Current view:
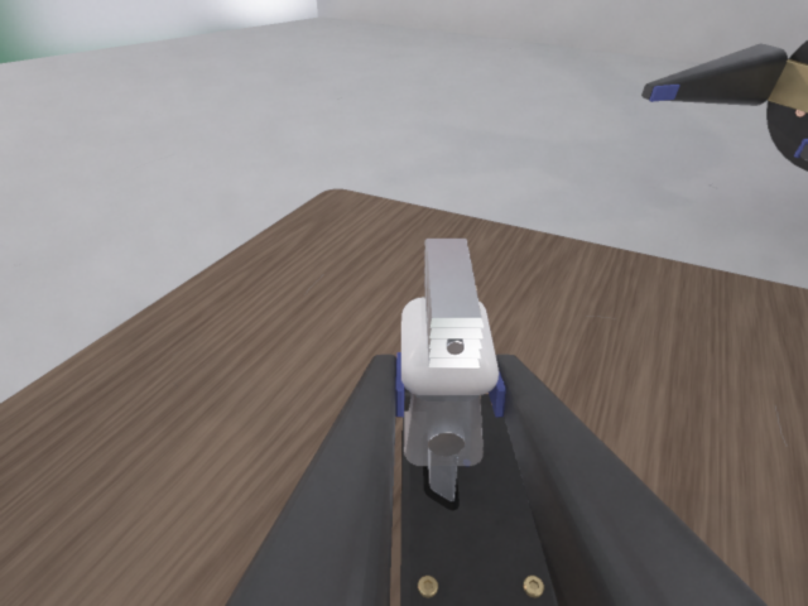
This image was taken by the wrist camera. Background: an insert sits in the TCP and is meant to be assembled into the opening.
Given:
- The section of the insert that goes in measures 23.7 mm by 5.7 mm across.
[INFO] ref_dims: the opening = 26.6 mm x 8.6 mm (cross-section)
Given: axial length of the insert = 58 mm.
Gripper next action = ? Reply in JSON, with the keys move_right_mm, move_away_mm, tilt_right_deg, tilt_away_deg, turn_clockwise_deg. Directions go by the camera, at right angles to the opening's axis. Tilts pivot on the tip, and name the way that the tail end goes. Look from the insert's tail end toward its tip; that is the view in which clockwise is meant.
{"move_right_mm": 0.0, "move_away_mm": 0.0, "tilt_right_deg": 0, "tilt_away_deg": 0, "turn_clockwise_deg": 0}
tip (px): [439, 461]
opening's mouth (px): [439, 463]
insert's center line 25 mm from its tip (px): [443, 394]
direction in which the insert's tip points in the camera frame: [0.00, 0.81, 0.58]
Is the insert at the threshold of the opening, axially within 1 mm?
yes
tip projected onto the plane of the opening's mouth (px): [439, 463]
